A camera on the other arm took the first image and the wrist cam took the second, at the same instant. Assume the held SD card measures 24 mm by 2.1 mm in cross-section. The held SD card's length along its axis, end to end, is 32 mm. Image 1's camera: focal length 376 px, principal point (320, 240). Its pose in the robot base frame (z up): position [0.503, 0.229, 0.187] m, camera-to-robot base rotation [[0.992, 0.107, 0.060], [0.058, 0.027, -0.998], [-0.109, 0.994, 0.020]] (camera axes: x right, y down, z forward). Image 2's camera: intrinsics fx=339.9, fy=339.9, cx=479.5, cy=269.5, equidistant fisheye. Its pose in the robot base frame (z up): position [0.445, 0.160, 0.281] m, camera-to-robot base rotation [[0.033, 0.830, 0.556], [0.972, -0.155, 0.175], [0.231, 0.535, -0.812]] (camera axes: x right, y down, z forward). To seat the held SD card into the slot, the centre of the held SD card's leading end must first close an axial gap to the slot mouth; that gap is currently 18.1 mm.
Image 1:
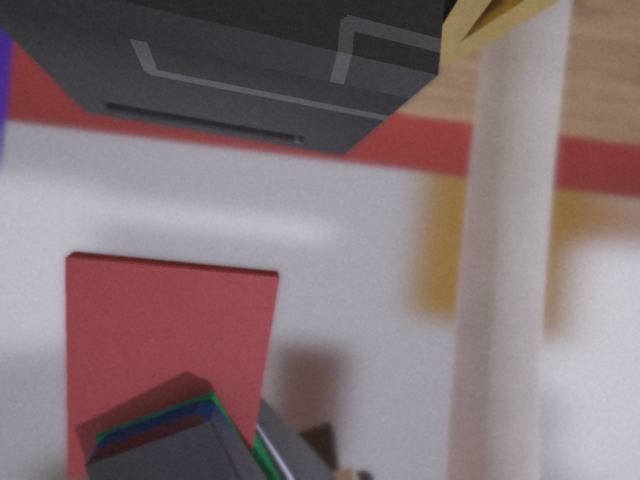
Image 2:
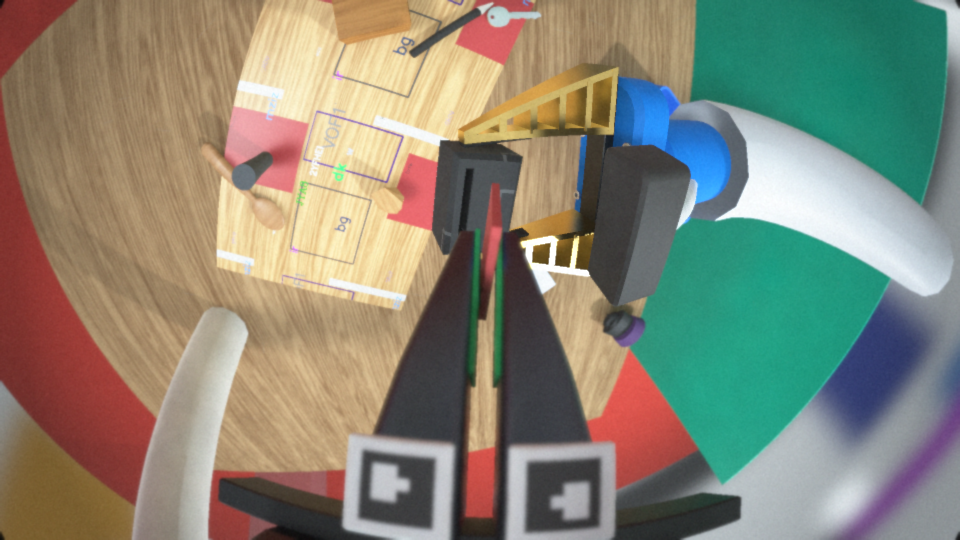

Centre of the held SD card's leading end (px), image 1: (180, 263)
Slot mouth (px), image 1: (208, 124)
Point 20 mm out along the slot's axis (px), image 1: (190, 279)
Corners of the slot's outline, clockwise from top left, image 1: (100, 101), (303, 137), (299, 143), (107, 110)
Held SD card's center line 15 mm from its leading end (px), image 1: (171, 369)
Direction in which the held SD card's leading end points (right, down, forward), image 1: [0.18, -0.94, -0.28]
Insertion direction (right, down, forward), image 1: [0.10, -0.99, 0.06]
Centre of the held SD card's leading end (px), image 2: (490, 221)
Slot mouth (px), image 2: (465, 203)
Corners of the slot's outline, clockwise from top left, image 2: (466, 168), (474, 168), (465, 234), (458, 235)
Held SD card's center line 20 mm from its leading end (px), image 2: (489, 252)
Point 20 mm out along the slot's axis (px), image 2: (484, 227)
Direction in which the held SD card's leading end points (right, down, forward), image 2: [0.03, -0.51, 0.86]
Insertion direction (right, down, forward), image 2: [-0.31, -0.53, 0.79]
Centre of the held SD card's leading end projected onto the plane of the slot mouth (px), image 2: (472, 199)
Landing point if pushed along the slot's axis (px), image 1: (197, 116)

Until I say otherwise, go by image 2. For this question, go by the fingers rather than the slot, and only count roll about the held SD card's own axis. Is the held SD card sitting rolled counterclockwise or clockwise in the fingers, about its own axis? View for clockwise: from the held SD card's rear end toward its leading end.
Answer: Clockwise

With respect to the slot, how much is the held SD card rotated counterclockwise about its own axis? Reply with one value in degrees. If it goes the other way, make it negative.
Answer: 1

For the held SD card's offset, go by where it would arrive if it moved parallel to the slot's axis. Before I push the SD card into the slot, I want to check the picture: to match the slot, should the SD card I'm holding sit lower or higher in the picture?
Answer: lower

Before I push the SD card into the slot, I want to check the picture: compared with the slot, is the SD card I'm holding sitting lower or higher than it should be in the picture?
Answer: higher

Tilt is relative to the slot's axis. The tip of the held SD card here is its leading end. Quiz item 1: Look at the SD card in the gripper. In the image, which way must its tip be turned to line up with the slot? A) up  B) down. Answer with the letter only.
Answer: A

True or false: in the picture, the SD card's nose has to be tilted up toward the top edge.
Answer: True

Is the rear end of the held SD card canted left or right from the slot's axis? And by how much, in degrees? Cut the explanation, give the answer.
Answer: 20° left

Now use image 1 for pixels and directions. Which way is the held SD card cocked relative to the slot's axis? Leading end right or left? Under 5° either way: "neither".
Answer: neither

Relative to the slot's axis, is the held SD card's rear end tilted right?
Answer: Yes
